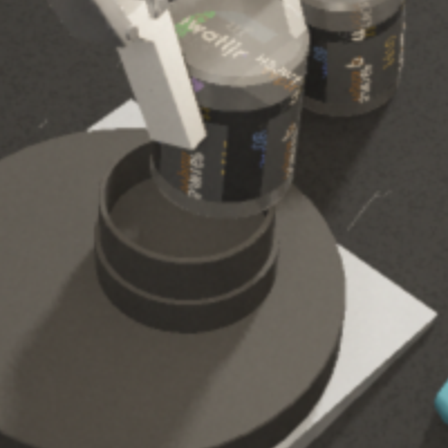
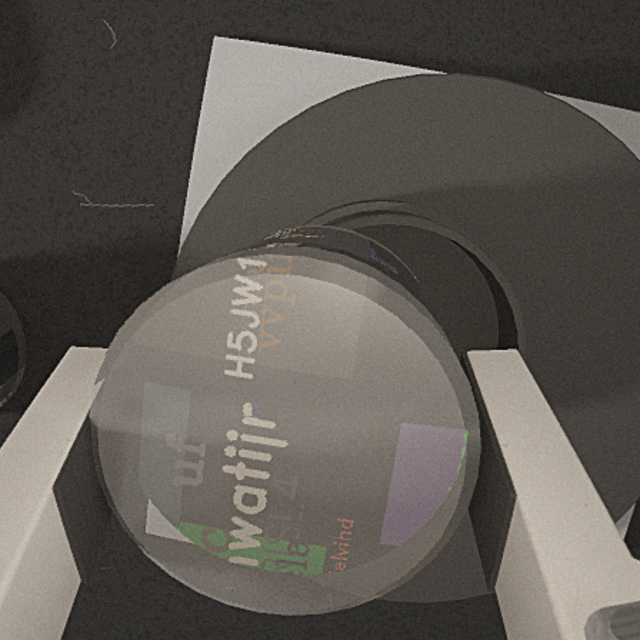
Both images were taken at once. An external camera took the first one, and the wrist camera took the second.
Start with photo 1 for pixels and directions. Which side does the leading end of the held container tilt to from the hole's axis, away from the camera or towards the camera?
Towards

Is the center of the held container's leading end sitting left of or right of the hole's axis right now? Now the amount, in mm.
11.5 mm right

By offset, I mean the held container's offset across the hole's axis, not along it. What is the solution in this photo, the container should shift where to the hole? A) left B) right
A

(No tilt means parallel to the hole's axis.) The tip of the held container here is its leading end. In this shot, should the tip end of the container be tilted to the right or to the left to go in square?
It should be tilted to the right.

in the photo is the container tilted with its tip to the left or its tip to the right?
left

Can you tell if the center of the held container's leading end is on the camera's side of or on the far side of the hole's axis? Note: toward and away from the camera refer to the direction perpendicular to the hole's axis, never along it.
Far side

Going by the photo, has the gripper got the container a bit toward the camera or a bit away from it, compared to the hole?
A bit away from the camera, 10.3 mm.
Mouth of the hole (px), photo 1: (187, 194)
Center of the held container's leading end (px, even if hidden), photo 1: (221, 171)
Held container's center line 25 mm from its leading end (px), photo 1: (225, 118)
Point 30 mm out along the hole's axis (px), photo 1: (188, 132)
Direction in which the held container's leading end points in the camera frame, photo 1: [-0.08, 0.65, 0.76]
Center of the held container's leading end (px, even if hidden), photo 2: (316, 342)
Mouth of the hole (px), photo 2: (387, 358)
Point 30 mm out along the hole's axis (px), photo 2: (400, 403)
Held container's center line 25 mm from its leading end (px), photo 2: (305, 374)
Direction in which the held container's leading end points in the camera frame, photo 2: [0.07, -0.01, 1.00]
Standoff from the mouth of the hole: 1.3 mm
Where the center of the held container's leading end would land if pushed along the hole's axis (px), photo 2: (316, 340)
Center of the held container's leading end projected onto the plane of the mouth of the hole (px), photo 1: (221, 174)

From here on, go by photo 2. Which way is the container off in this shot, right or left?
It's off to the left.

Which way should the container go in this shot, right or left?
It should go right.
